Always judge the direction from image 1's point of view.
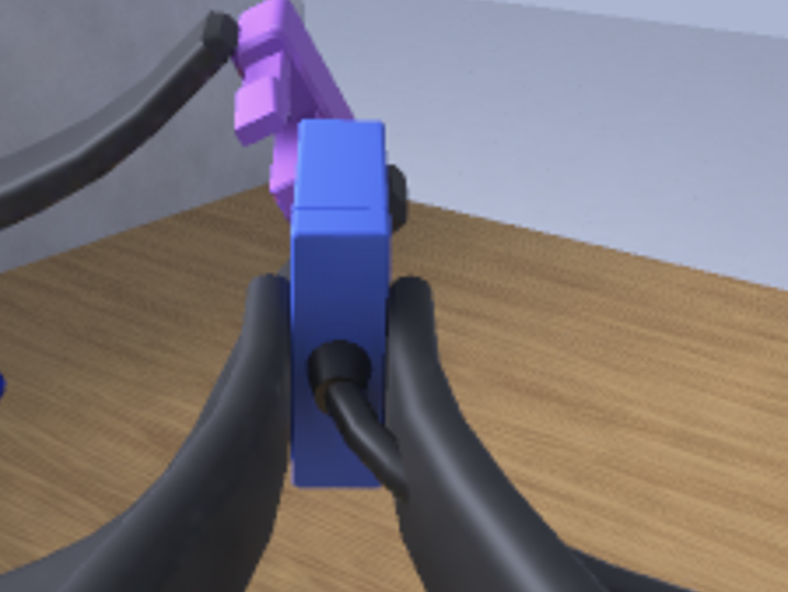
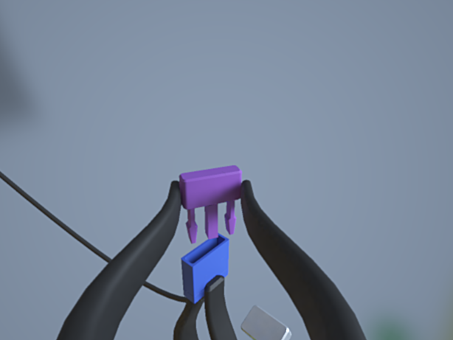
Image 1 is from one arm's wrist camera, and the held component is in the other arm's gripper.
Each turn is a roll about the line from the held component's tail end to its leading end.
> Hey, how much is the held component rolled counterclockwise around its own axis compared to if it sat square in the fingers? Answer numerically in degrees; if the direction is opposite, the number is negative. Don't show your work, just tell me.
-18.6
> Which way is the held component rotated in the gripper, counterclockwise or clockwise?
Clockwise
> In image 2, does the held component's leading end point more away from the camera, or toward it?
Away
